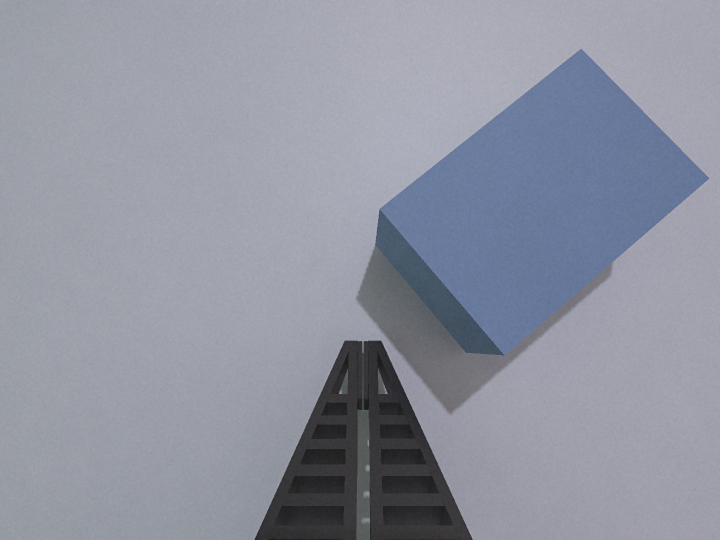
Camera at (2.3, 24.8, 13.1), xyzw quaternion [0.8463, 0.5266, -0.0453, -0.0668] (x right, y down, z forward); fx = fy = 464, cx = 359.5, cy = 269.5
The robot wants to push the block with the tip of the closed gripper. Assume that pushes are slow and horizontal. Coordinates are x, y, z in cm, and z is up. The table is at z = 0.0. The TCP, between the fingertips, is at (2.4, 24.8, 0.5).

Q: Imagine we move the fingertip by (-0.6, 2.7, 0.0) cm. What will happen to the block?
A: It slides along with almost no turn.
